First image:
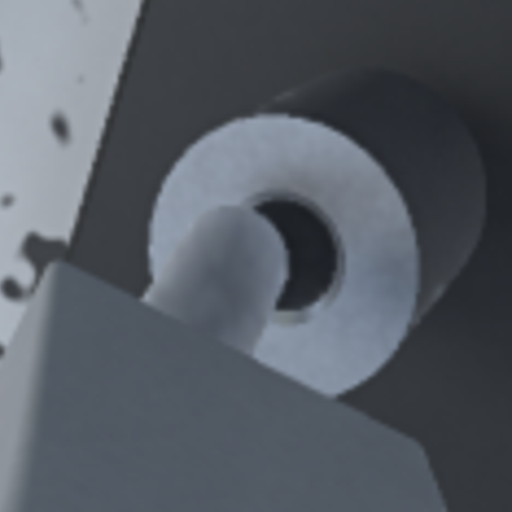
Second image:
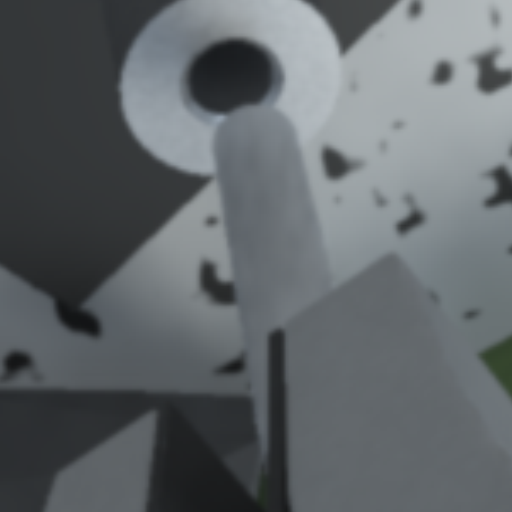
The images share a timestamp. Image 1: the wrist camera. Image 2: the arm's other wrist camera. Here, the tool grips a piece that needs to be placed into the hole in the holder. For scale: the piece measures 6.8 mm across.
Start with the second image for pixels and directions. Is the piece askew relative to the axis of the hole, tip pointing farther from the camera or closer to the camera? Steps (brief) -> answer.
If it were straight, the piece would be seen about 35° from end-on
It's seen about 28° from end-on
Its back end leans 35 - 28 = 7° closer to the camera, so its tip points farther from the camera
Final answer: farther

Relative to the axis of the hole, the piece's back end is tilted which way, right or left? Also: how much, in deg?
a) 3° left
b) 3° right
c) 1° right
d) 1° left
a

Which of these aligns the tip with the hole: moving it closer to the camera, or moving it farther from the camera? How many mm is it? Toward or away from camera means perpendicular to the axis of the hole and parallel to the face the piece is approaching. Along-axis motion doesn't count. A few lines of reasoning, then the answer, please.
The second image: tip at (255, 143), hole at (232, 83)
The first image: tip at (233, 260), hole at (281, 257)
Let g be the gap along the axis, d the offset away from the second image's camera, and s the offset to the right in the second image
s ≈ 0.3 mm
In the second image it looks 5.0 mm out along the axis: 0.55 g + 0.84 d = 5.0
In the first image it looks -1.6 mm across the axis (down is positive): -1.0 d + 0.02 s = -1.6
Solving: g = 6.6 mm, d = 1.6 mm
Final answer: closer, 1.6 mm

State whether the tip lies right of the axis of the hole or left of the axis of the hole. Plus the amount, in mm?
right, 0.3 mm

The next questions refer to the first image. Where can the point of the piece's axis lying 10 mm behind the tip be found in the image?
(205, 311)

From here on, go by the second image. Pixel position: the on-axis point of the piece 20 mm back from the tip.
(282, 276)

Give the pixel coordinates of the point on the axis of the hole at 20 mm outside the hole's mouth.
(277, 231)

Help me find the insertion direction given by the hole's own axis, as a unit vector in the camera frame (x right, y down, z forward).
[-0.17, -0.62, 0.77]

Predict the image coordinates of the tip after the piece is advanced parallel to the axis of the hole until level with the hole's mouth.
(241, 98)

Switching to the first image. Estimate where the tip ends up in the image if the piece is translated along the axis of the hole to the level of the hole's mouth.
(261, 239)
